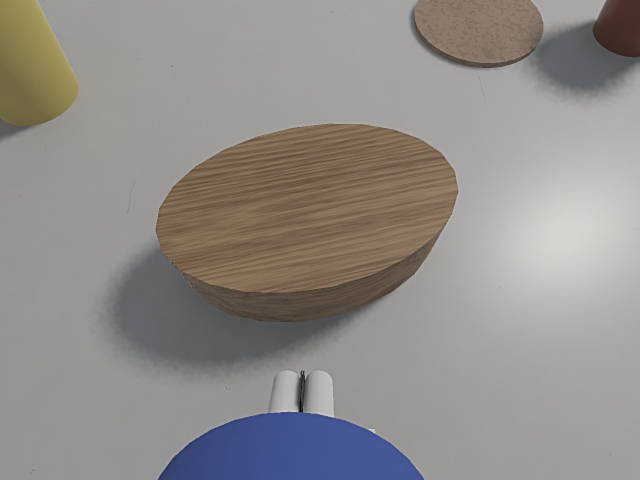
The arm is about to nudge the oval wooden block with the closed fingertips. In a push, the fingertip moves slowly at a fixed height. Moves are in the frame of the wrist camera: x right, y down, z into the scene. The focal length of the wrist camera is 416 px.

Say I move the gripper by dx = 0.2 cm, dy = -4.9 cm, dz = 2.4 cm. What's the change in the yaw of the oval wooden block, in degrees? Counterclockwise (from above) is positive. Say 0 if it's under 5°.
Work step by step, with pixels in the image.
The push goes from [303, 389] to [309, 256].
In the image, it goes mostly up.
The center of mass is at [311, 223]. Projected to the push's height, it's at [310, 207].
The push's line passes through the center of mass.
Pushing up, through the center of mass, slides it with almost no turn.
Answer: 0
